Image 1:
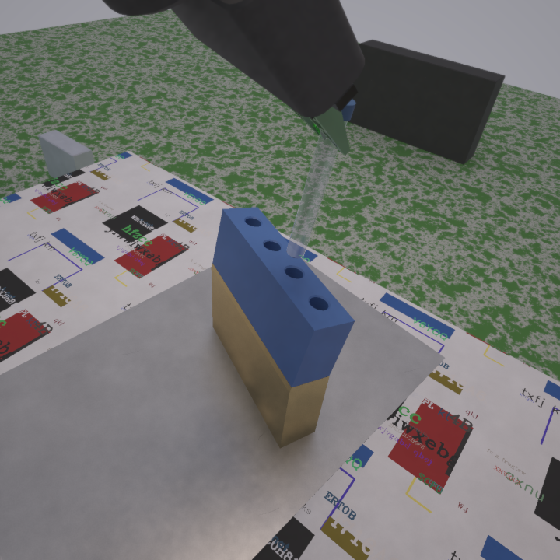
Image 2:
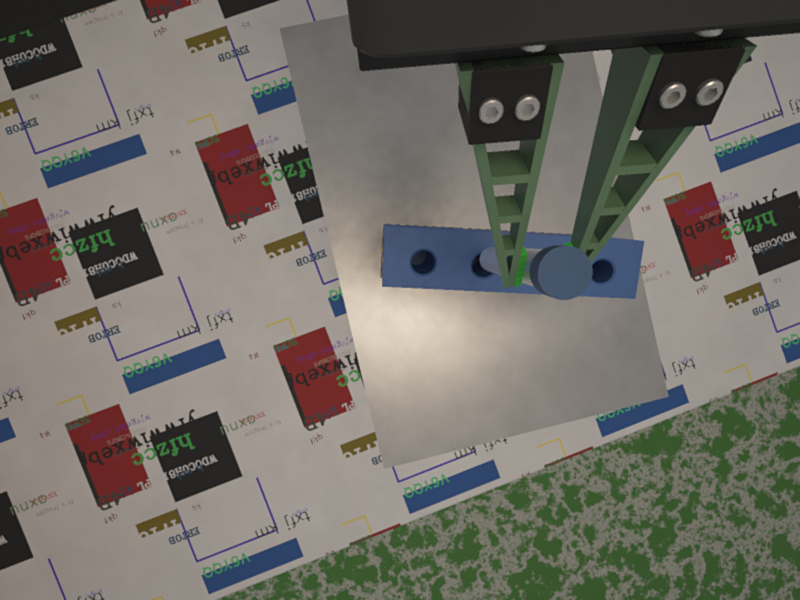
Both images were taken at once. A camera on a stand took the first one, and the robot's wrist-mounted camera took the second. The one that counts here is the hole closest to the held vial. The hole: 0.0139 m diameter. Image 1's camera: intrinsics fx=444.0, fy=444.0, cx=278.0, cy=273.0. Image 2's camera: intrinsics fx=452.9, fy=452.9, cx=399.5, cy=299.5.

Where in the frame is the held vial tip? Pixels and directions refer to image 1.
(295, 253)
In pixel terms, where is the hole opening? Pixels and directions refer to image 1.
(294, 271)
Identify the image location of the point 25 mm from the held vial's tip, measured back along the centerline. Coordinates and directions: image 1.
(303, 224)
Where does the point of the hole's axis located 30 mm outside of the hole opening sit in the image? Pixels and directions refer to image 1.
(305, 238)
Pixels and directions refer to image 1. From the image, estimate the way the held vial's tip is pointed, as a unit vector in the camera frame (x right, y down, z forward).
[-0.21, 0.73, 0.65]
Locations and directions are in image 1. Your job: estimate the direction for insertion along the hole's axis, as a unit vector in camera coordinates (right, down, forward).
[-0.24, 0.78, 0.58]
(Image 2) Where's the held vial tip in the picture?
(491, 259)
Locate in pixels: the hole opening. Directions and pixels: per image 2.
(484, 265)
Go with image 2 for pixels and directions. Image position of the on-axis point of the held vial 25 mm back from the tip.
(501, 261)
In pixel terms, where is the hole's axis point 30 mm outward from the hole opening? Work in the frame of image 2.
(497, 272)
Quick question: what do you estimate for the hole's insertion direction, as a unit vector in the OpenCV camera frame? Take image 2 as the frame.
[-0.04, -0.19, 0.98]
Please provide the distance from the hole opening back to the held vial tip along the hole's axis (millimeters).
18.4
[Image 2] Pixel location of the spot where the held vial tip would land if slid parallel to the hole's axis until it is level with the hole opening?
(483, 255)
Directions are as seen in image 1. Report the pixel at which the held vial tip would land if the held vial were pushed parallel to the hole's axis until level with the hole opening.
(288, 273)
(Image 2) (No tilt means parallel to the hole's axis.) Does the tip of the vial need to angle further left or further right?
Further left
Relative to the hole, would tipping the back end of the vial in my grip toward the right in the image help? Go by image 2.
Yes
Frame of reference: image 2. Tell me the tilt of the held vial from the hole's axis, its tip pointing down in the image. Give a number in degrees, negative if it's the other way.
4
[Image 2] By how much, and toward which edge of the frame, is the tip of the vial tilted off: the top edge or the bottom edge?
4° toward the bottom edge
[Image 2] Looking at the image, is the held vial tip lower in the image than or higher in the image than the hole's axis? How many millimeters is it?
5.6 mm higher
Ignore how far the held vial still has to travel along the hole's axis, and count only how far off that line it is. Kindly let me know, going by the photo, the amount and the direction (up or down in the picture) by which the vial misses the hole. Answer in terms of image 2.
Up, 5.6 mm
